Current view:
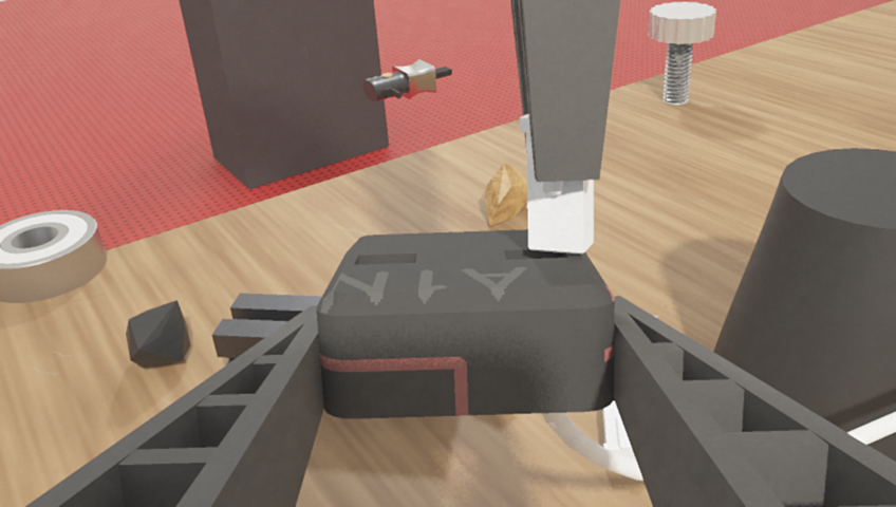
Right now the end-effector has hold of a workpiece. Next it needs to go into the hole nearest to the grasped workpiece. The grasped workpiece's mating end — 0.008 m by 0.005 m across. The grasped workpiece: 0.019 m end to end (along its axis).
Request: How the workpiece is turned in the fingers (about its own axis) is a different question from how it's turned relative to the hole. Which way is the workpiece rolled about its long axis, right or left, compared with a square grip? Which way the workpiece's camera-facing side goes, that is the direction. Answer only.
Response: Left
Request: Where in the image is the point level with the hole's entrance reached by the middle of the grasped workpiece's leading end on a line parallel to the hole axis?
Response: (561,253)
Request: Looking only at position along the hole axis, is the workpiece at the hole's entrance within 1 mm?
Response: Yes
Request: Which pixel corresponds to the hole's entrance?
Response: (535,253)
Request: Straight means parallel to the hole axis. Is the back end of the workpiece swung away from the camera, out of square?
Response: No
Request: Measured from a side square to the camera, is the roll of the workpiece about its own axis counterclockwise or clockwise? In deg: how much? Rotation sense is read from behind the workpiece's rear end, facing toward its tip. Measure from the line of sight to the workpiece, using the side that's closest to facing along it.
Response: Clockwise, 17.8°
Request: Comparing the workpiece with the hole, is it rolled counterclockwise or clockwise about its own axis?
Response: Clockwise
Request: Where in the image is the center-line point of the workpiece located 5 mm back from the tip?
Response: (560,213)
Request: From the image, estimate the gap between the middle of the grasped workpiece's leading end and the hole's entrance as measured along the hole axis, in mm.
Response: 0.8 mm
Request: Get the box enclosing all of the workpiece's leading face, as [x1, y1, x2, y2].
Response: [529, 240, 593, 254]
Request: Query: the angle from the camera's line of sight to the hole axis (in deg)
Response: 76.2°
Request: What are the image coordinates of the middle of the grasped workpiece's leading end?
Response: (561,247)
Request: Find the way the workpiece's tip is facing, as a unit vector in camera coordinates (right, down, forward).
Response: [0.06, 0.95, 0.30]
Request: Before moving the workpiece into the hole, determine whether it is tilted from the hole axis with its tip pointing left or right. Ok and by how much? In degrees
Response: Right, 0.6°
